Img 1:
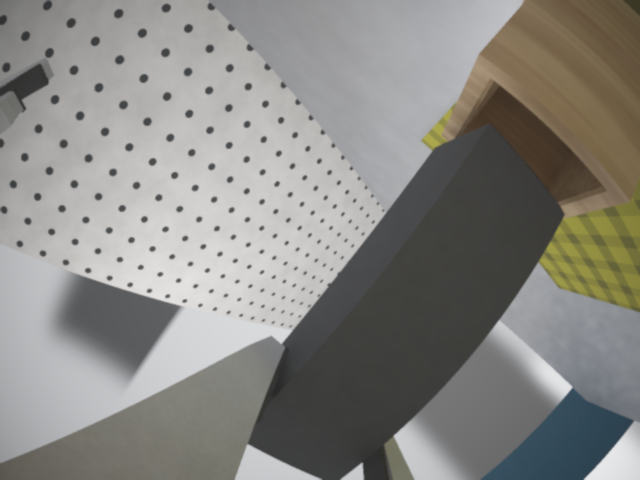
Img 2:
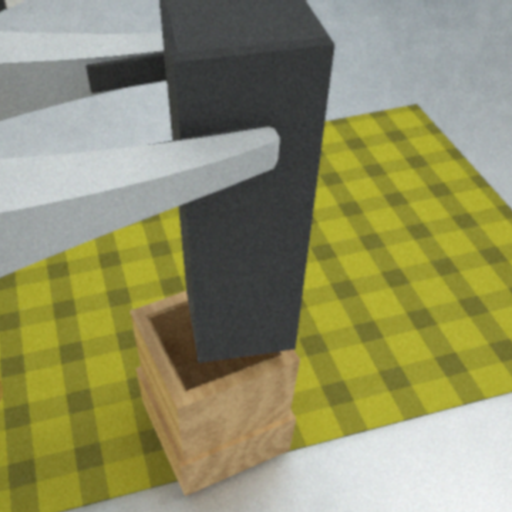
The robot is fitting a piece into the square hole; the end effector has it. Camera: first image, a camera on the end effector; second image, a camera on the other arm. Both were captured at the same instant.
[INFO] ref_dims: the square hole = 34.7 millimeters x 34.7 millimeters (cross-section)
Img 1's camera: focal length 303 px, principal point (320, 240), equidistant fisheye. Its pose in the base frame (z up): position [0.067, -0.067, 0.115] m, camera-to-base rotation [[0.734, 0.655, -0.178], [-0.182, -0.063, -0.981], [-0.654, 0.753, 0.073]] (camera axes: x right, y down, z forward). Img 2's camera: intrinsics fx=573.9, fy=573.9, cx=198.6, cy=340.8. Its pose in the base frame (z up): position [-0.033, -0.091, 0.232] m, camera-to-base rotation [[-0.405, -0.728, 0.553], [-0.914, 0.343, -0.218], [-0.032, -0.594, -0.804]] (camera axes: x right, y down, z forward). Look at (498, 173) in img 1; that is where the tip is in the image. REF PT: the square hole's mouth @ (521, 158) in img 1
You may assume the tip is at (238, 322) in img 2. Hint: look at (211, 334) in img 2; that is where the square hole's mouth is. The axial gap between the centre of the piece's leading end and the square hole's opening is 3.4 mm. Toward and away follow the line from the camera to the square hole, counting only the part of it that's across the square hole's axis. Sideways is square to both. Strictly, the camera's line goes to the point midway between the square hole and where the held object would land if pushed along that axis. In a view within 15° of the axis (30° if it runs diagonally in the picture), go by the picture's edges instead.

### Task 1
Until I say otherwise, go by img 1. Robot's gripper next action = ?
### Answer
Swing the piece's rear end 3° to the left, pivoting on its tip. Turn it 16° anticlockwise, as seen from its rear end. Move the piece 3 mm to the right and 9 mm nearer to the camera. Then push it straight in.
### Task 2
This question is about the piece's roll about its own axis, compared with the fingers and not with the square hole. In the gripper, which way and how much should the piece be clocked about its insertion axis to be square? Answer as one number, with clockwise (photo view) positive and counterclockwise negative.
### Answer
-6°
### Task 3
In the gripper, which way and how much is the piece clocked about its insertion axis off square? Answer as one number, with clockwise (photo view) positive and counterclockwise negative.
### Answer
6°
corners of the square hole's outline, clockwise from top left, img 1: (492, 82), (602, 188), (535, 211), (457, 139)
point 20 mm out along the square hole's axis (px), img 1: (482, 213)
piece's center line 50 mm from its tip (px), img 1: (397, 312)
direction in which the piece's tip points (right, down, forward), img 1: [0.61, -0.79, -0.07]
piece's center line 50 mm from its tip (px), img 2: (239, 206)
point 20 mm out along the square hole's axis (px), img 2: (211, 297)
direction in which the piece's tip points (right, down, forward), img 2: [0.05, 0.63, 0.77]
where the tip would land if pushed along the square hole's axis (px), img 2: (238, 328)
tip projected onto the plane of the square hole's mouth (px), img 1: (503, 165)
